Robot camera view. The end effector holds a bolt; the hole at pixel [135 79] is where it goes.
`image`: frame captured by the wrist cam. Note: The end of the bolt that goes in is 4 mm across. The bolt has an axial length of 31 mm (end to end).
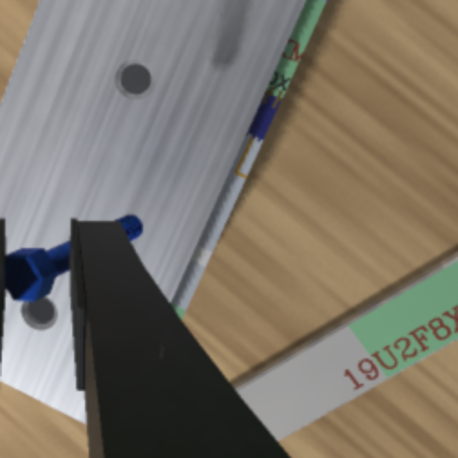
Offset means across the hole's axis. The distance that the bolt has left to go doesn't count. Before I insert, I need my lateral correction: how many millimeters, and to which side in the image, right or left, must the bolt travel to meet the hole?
3.1 mm, left
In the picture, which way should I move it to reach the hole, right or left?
left
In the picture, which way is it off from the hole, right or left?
right
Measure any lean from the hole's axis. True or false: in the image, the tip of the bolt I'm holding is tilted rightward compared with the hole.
True
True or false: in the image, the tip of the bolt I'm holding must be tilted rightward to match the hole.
False
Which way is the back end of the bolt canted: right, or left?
It's canted left.
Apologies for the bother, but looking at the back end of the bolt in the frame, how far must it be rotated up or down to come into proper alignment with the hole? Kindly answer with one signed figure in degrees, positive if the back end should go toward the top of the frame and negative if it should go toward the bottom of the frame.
-2°
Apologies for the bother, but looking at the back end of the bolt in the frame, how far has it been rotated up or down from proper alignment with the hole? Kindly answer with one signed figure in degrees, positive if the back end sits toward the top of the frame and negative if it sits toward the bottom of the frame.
+2°
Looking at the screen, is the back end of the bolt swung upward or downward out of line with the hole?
upward
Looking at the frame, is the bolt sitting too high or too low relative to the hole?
Too low
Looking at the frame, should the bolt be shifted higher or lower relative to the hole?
Higher
